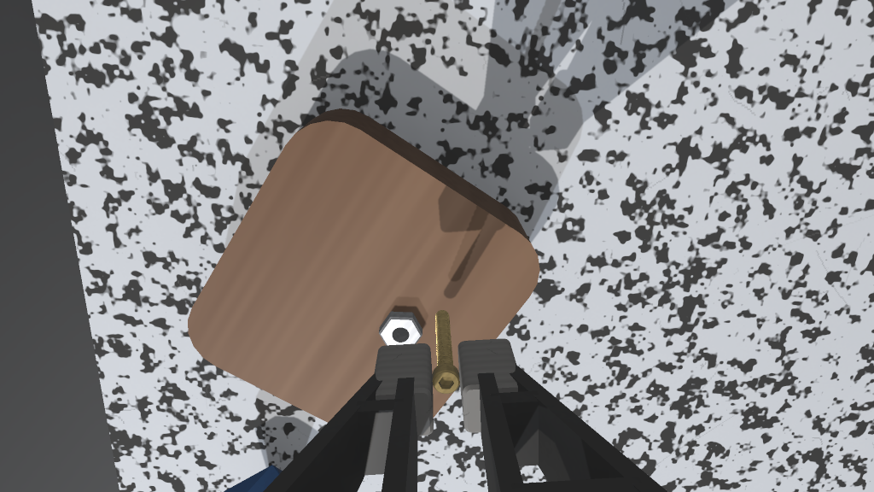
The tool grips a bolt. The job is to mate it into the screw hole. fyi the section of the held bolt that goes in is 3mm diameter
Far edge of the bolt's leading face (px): (442, 322)
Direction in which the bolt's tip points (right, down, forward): [-0.02, -0.31, 0.95]
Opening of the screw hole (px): (400, 335)
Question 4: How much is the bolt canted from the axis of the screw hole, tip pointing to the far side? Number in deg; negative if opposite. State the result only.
+3
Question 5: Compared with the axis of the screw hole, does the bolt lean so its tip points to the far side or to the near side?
Far side
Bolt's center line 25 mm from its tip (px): (446, 379)
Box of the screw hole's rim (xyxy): [392, 327, 409, 342]
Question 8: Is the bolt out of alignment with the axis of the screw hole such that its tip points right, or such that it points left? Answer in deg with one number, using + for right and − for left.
+1
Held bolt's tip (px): (442, 315)
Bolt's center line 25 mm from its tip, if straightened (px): (448, 385)
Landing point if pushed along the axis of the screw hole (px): (441, 311)
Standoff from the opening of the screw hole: 2.0 mm
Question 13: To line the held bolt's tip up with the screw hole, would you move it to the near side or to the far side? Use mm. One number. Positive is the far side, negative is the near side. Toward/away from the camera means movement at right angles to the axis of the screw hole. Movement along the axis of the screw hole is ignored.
+5.6
